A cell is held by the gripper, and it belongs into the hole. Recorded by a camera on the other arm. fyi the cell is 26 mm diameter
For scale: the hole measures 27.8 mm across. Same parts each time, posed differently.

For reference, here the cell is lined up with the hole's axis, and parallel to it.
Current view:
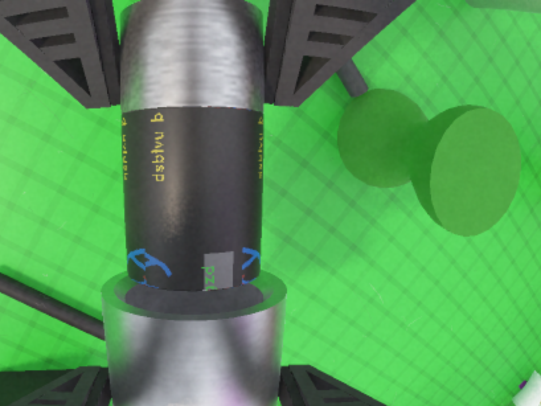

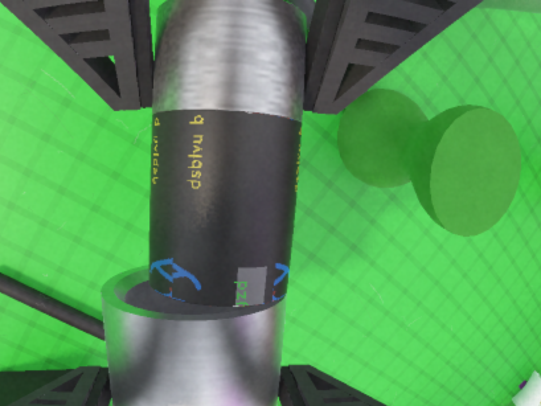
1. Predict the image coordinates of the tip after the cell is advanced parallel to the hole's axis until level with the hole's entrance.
[217, 292]

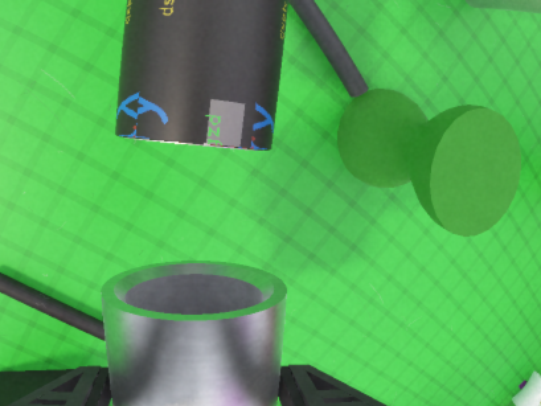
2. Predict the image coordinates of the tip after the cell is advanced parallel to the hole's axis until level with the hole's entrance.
[194, 297]

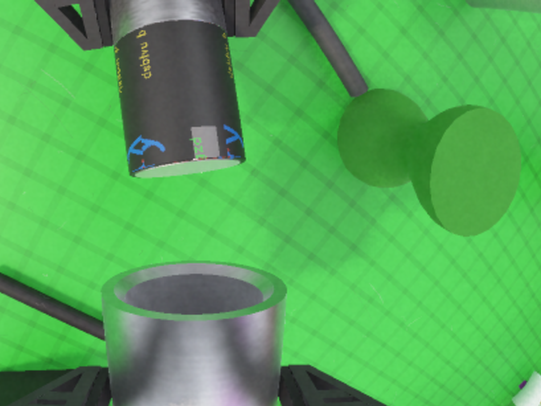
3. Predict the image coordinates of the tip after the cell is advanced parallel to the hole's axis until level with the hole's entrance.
[188, 263]

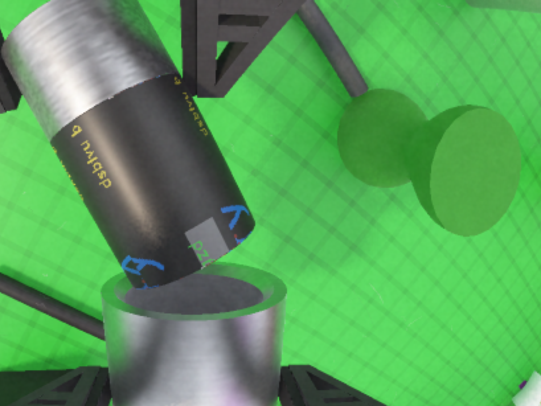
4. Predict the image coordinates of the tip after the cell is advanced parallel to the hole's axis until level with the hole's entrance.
[193, 288]

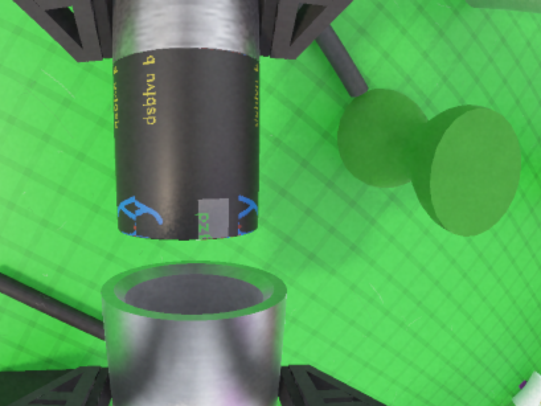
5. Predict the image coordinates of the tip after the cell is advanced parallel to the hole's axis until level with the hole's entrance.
[188, 287]

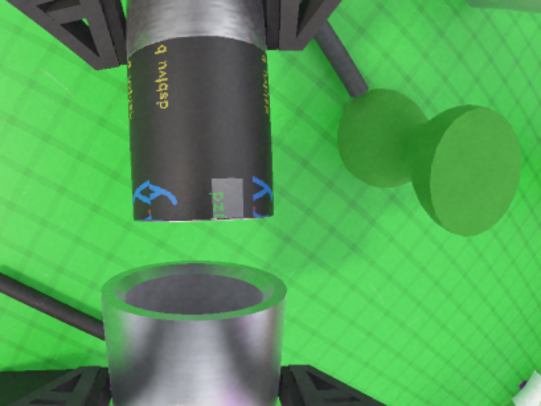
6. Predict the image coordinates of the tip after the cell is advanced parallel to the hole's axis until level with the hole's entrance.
[203, 287]

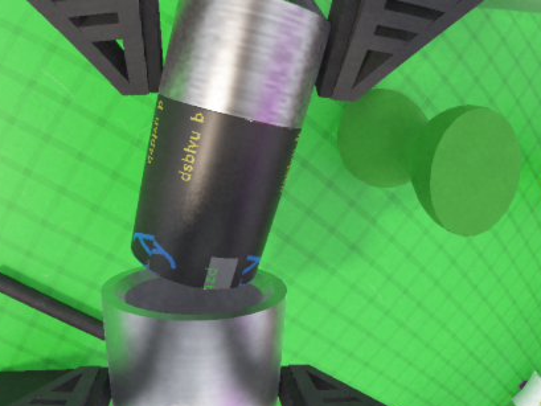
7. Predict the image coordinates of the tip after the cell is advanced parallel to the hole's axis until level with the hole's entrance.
[194, 279]
